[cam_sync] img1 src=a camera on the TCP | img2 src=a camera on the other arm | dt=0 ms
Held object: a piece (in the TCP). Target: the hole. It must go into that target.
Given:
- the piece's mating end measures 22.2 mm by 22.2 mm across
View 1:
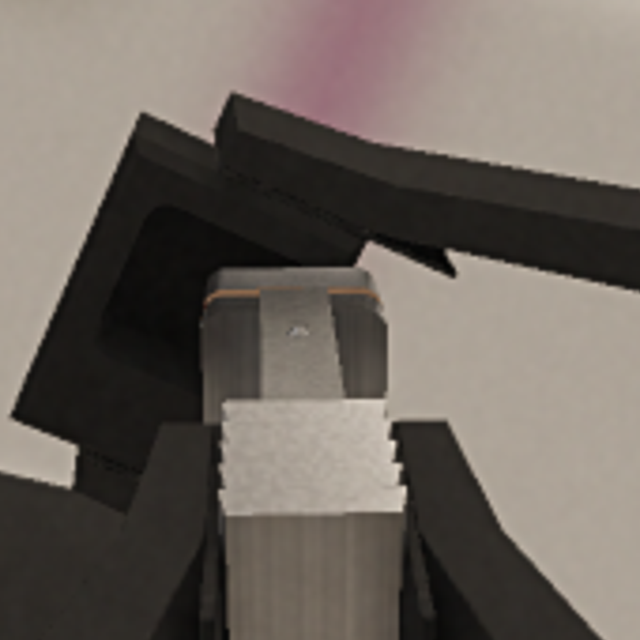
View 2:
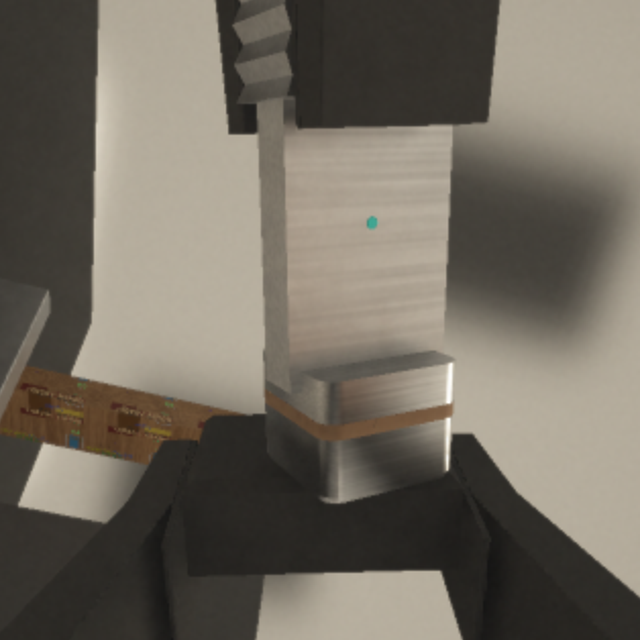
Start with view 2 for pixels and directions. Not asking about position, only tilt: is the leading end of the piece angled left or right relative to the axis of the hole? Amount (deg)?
0 degrees
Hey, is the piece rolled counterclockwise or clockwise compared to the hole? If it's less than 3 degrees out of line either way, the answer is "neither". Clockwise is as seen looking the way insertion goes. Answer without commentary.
counterclockwise
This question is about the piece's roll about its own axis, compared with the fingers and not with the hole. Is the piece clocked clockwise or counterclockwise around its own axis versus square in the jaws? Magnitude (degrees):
0 degrees
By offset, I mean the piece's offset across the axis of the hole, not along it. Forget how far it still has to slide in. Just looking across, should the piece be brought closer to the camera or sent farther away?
farther away
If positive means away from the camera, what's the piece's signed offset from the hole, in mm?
-12.7 mm
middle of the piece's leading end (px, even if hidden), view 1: (291, 345)
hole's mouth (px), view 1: (200, 309)
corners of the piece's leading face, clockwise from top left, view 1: (209, 270), (371, 268), (369, 417), (214, 419)
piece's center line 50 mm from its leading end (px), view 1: (304, 522)
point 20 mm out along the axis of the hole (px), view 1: (194, 365)
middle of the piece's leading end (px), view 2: (355, 465)
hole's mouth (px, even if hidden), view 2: (344, 441)
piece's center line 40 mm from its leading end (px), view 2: (356, 195)
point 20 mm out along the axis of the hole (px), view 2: (344, 327)
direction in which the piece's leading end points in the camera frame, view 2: [0.02, 0.93, 0.36]
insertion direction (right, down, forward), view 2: [0.02, 0.93, 0.36]
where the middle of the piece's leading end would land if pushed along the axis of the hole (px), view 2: (355, 471)
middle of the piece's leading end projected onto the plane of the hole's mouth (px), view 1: (291, 342)
